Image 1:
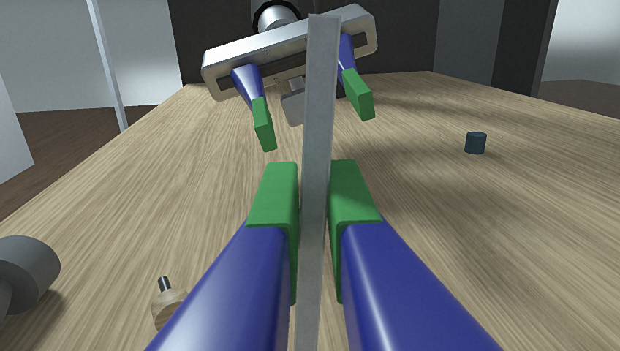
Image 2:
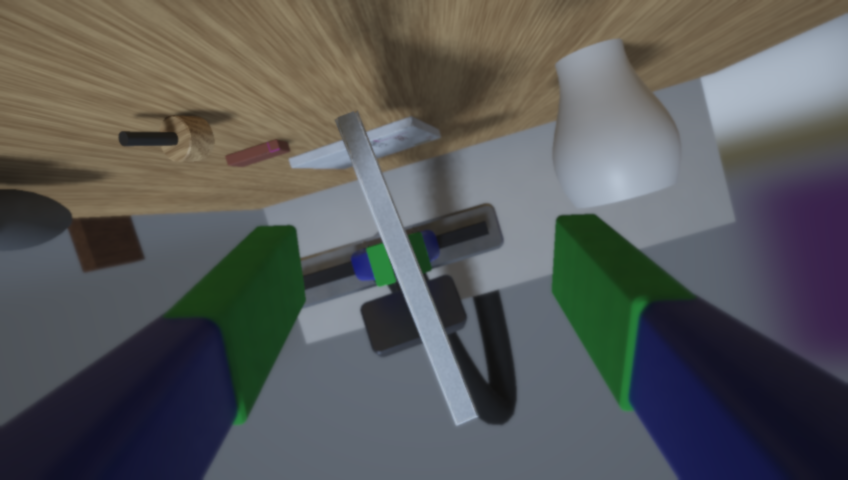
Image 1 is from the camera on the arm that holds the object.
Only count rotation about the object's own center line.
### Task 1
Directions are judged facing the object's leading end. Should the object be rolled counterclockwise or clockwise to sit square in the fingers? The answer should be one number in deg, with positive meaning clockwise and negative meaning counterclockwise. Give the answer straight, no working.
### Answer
5
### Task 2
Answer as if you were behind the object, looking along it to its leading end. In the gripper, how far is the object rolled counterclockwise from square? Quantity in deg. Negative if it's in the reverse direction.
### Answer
-5
